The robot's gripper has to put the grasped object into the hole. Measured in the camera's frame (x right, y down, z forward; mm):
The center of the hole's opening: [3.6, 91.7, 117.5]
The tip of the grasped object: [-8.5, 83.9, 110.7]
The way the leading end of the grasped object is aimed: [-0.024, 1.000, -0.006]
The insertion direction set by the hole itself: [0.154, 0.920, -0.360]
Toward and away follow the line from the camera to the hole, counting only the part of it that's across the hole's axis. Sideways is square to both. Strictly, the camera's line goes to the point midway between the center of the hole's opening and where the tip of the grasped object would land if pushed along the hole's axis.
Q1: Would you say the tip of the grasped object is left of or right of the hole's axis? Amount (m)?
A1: 0.0117 m left

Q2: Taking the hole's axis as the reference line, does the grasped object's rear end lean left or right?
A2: right

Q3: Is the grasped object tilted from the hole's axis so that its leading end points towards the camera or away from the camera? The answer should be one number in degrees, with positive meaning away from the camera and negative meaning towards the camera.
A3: 22

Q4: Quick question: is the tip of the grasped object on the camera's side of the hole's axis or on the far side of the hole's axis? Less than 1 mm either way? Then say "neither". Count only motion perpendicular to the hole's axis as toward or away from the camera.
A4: camera's side
